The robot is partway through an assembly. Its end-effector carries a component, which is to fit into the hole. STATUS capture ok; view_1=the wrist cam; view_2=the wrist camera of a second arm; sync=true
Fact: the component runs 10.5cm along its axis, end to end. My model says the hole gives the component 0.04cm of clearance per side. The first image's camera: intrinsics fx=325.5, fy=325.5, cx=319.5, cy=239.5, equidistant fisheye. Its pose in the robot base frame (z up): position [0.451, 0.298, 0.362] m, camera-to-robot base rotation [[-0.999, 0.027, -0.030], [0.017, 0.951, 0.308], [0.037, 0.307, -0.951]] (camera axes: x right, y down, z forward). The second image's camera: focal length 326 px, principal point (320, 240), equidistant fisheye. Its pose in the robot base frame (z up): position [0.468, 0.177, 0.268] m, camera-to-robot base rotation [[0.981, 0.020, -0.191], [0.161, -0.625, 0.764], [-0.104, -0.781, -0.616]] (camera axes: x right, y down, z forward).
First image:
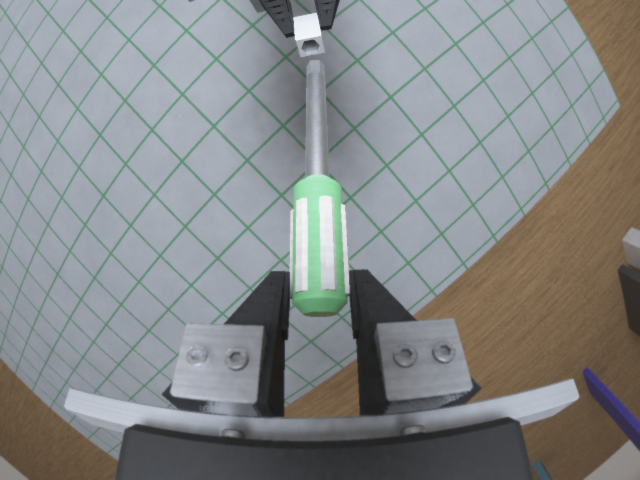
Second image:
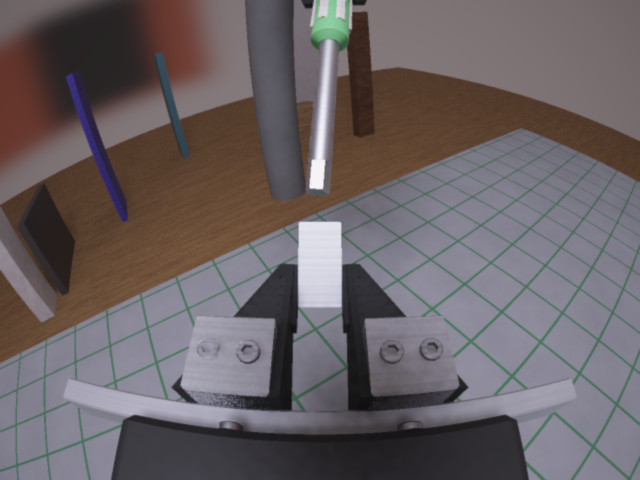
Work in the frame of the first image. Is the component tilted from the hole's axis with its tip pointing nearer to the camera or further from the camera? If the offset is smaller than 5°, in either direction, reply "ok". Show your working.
If it were straight, the component would be seen about 36° from end-on
It's seen about 36° from end-on
Its rear end leans 36 - 36 = 0°
Answer: ok

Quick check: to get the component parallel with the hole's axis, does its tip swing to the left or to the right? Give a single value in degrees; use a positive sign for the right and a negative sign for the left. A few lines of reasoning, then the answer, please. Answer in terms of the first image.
Tip at (315, 65)
50 mm back along its center line: (317, 151)
If it were straight, that would be at (327, 149)
The difference has a component of 10.4 px to the left
At about 2.92 px/mm, that's 10.4 / 2.92 = 3.6 mm
Its rear end leans asin(3.6 / 50) = 4° that way, so its tip points to the right
Answer: -4

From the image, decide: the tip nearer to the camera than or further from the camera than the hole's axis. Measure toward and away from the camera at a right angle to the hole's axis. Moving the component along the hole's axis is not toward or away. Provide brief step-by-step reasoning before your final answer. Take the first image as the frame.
The first image: tip at (315, 65), hole at (310, 46)
The second image: tip at (317, 193), hole at (319, 225)
Let g be the gap along the axis, d the offset away from the first image's camera, and s the offset to the right in the first image
s ≈ 1.0 mm
In the first image it looks 8.9 mm out along the axis: 0.53 g + 0.85 d - 0.01 s = 8.9
In the second image it looks 10.3 mm out along the axis: 0.98 g - 0.21 d - 0.02 s = 10.3
Solving: g = 11.3 mm, d = 3.5 mm
Answer: Further
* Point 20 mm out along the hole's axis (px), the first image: (313, 71)
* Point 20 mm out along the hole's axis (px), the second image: (319, 163)
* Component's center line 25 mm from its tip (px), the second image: (322, 124)
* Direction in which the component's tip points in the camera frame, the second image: [-0.07, 0.98, -0.17]
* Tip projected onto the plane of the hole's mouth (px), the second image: (317, 228)
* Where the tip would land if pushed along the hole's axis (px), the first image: (313, 52)

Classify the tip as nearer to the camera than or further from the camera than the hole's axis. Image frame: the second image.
Further

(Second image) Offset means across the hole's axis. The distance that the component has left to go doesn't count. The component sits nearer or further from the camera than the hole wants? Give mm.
Further, 3.5 mm.
